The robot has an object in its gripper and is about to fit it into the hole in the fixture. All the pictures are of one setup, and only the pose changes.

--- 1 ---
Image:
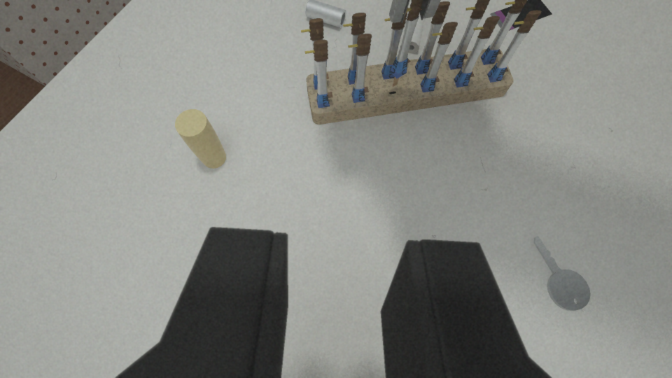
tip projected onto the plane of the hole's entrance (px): (392, 92)
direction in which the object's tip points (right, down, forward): [-0.02, 0.37, 0.93]

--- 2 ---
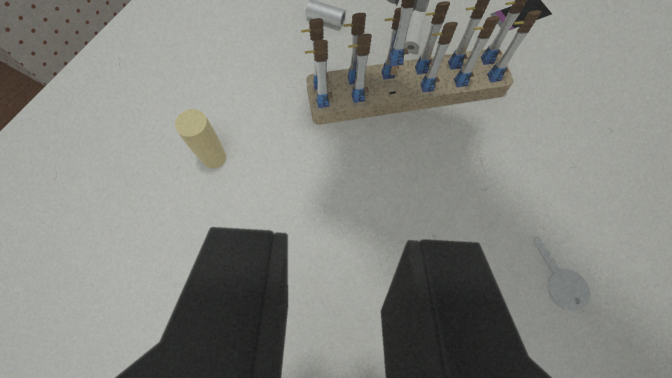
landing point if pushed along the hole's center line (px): (391, 83)
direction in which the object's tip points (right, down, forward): [0.00, 0.35, 0.94]

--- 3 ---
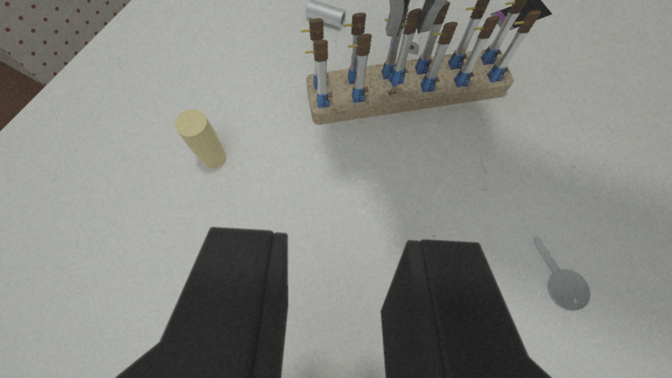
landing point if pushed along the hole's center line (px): (392, 92)
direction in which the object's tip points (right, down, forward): [-0.02, 0.35, 0.94]

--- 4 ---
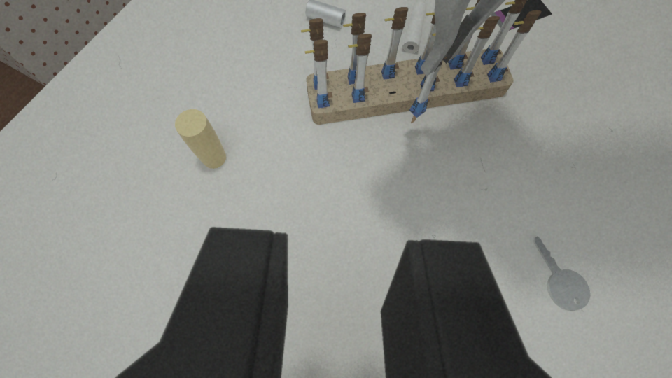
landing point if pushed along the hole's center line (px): (412, 123)
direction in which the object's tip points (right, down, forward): [-0.02, 0.36, 0.93]

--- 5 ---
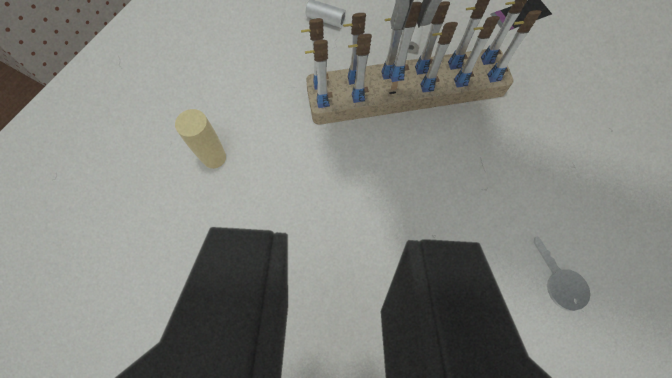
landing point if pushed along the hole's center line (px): (392, 92)
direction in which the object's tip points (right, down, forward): [-0.01, 0.36, 0.93]

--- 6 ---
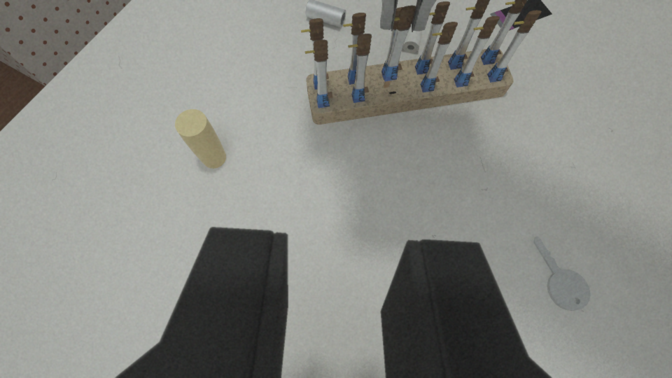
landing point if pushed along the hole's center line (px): (384, 94)
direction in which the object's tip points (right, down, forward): [-0.03, 0.29, 0.96]

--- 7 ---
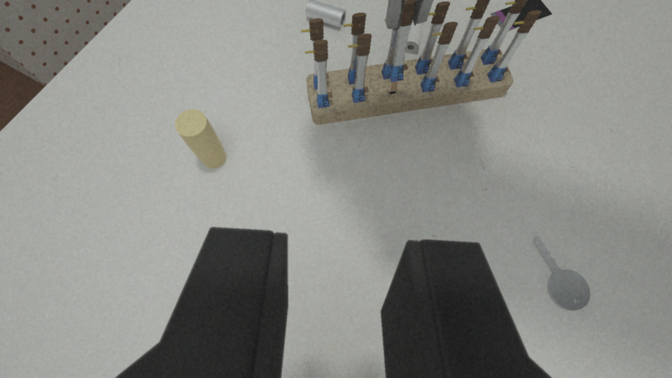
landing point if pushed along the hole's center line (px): (392, 94)
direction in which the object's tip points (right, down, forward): [0.03, 0.37, 0.93]

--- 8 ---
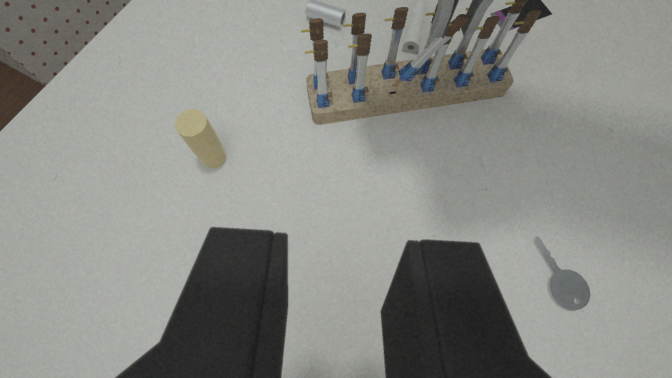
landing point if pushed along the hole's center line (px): (392, 92)
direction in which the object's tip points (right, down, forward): [-0.36, 0.25, 0.90]
